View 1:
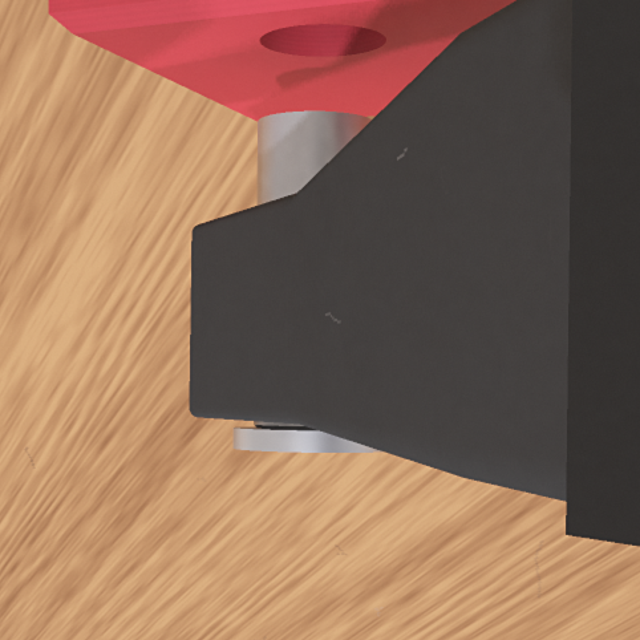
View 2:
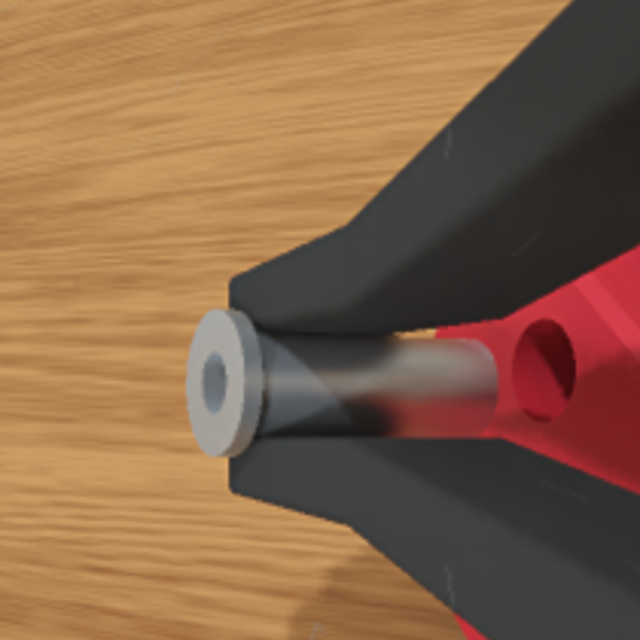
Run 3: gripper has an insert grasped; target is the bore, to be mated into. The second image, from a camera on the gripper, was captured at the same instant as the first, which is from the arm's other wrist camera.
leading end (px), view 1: (315, 122)
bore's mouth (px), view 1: (322, 41)
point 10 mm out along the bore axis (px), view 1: (321, 148)
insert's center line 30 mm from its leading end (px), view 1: (311, 431)
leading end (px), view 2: (470, 388)
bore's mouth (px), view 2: (542, 370)
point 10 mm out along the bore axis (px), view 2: (471, 367)
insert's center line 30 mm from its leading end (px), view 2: (229, 383)
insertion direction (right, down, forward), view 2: [0.90, 0.00, 0.43]
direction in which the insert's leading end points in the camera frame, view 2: [0.91, 0.00, 0.42]
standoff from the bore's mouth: 7 mm
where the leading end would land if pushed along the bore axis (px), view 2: (515, 389)
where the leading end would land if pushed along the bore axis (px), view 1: (316, 55)
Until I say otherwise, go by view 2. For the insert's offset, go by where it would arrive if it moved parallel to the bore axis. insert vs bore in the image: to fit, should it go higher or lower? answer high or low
high
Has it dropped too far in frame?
Yes
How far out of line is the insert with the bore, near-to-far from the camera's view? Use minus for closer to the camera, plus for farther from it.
+5 mm
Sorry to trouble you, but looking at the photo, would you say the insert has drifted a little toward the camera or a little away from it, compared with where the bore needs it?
away
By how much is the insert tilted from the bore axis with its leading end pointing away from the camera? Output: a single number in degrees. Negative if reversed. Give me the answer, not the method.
-0.5
